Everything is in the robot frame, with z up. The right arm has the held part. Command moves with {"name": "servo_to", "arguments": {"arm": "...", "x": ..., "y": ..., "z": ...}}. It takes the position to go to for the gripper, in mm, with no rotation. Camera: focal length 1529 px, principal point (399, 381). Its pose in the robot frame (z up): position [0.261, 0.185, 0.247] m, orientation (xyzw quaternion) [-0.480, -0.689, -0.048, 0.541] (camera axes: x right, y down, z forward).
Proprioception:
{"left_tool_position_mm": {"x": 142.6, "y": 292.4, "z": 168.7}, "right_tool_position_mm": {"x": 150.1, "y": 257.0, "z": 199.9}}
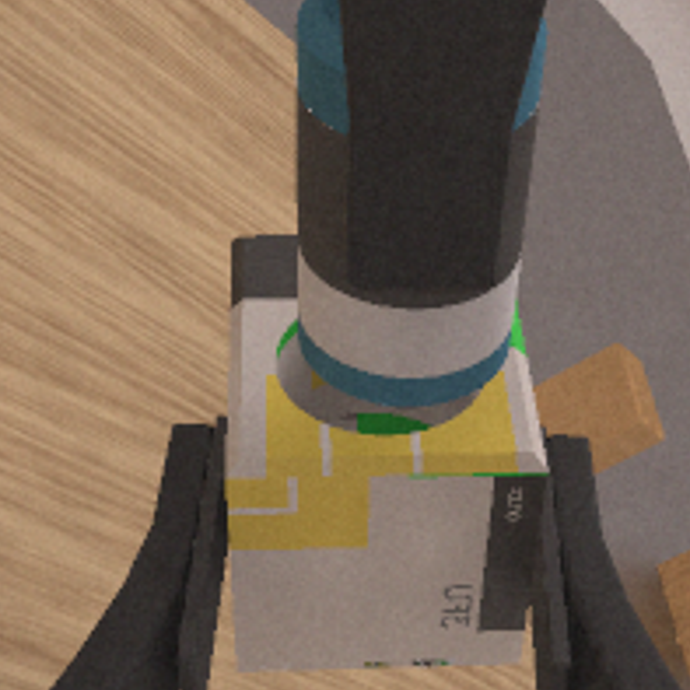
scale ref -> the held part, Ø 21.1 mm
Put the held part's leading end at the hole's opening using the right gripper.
{"name": "servo_to", "arguments": {"arm": "right", "x": 142.5, "y": 263.1, "z": 192.7}}
